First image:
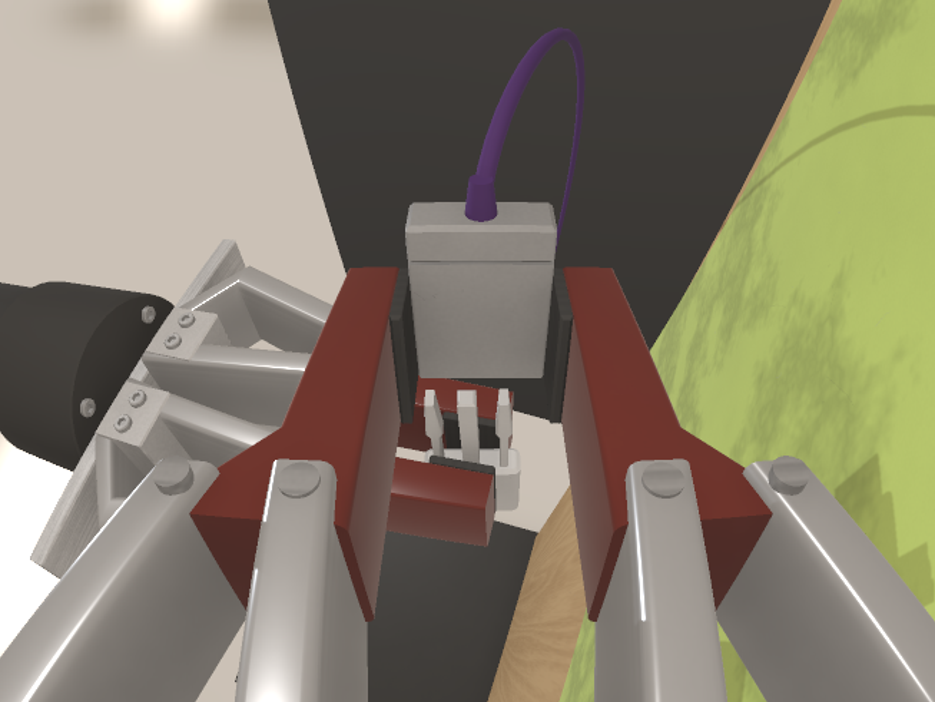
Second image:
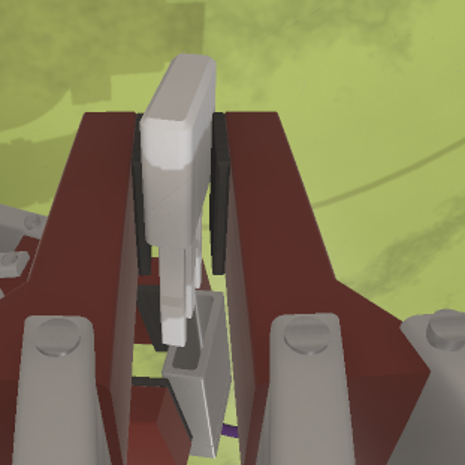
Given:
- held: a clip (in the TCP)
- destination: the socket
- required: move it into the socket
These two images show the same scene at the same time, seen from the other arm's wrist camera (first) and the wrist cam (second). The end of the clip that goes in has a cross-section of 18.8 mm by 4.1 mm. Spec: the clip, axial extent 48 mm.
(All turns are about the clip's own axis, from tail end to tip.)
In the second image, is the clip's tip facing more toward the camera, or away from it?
away
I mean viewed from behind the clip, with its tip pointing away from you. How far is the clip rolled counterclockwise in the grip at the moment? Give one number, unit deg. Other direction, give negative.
-12
